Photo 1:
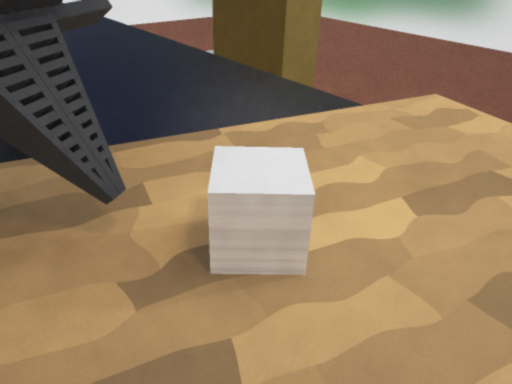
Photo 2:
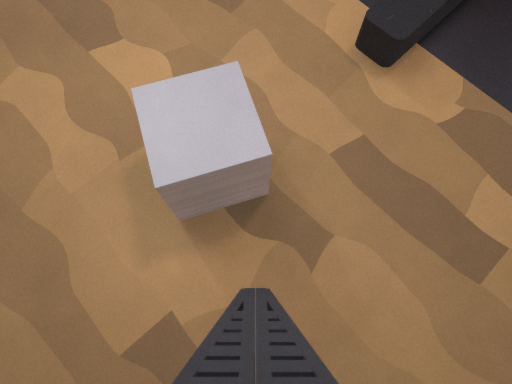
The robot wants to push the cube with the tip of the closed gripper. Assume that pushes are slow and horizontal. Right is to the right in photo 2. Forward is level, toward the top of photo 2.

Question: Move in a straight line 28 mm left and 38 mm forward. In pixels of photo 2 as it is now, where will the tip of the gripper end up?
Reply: (172, 177)

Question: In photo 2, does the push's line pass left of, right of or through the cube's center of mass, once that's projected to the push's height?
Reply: Left of it

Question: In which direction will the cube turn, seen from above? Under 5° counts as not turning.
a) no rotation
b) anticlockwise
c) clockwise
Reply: c

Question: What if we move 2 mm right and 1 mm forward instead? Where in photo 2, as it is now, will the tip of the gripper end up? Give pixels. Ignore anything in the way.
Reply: (262, 291)

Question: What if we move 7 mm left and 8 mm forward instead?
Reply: (231, 267)

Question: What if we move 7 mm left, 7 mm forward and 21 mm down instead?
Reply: (234, 280)
